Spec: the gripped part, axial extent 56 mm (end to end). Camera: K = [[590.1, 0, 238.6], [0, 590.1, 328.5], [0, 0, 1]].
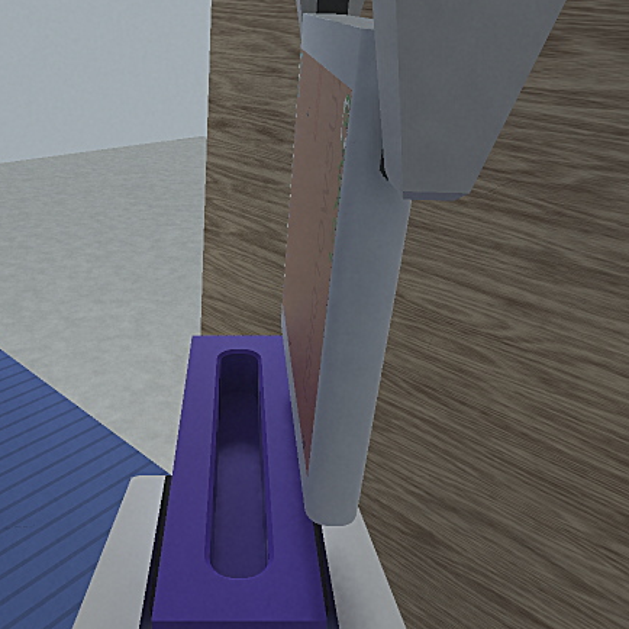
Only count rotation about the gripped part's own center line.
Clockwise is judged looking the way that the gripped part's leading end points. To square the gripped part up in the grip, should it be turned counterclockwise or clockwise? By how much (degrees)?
0°
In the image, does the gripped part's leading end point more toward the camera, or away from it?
Away
